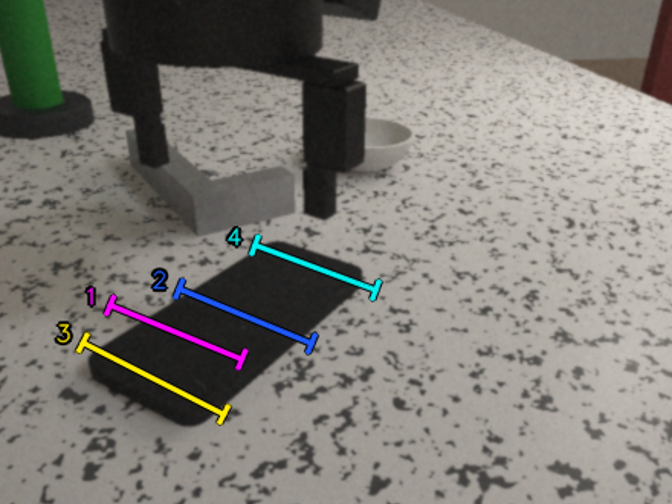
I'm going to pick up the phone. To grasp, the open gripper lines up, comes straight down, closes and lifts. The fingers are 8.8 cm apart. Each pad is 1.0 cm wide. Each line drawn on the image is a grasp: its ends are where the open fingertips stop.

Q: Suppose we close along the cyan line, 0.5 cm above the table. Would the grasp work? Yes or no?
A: Yes
